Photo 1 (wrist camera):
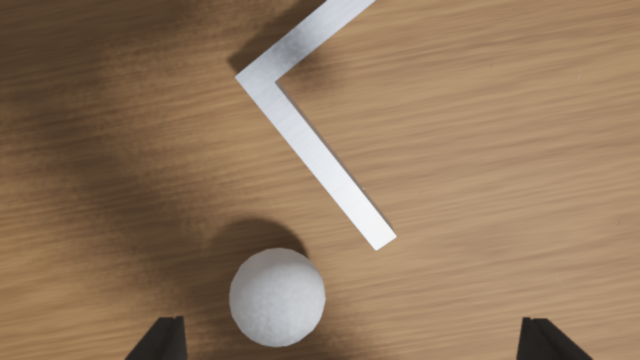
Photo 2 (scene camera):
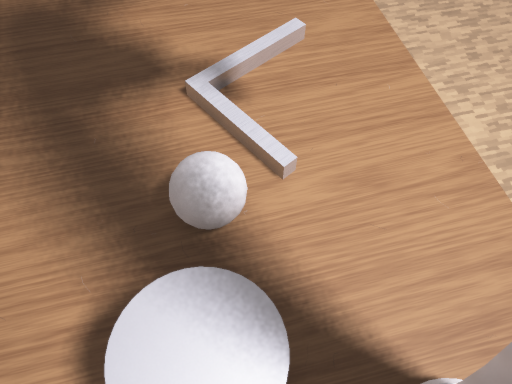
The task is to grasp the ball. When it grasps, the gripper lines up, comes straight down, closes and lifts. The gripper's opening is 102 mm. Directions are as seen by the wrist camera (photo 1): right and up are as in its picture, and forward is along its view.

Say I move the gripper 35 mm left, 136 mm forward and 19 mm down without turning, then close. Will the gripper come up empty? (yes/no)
no
